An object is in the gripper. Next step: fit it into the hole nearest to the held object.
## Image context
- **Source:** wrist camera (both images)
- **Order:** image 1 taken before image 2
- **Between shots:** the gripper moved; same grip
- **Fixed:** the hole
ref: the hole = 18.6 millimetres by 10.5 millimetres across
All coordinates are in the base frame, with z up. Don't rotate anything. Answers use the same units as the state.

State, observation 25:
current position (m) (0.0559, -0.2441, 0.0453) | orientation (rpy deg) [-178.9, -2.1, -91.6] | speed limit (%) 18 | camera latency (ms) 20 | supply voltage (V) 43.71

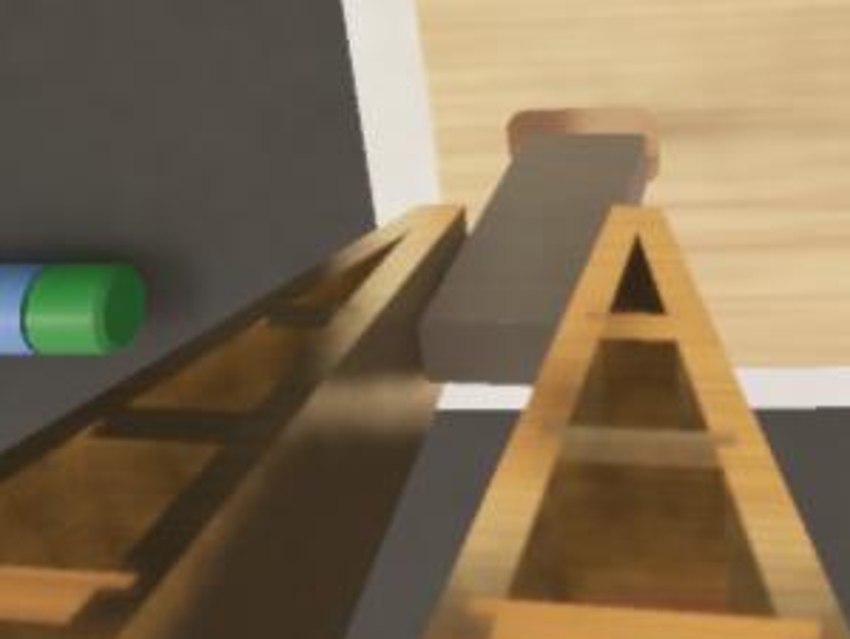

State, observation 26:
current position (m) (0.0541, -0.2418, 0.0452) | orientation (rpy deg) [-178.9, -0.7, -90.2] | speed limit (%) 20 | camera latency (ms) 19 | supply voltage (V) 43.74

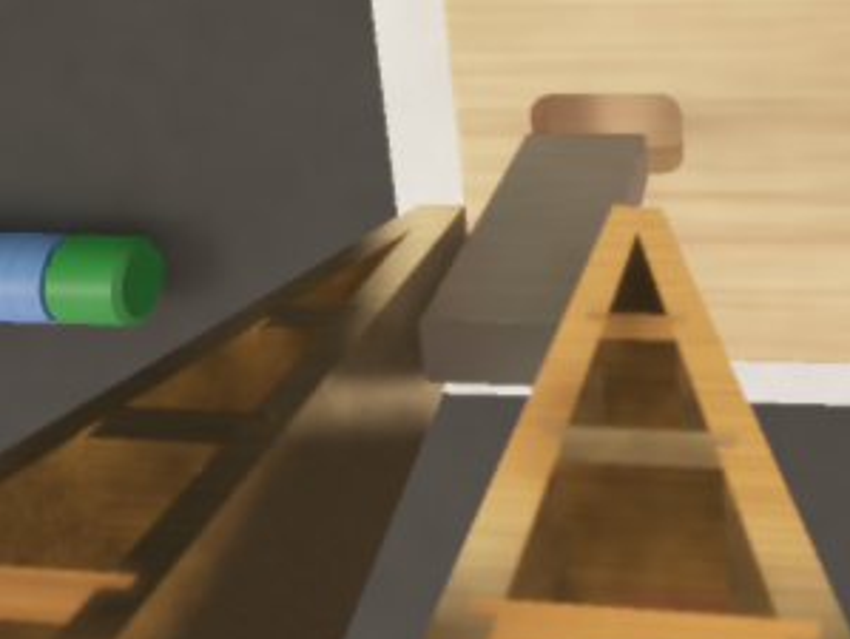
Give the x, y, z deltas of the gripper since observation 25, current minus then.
(-0.0018, 0.0023, -0.0001)
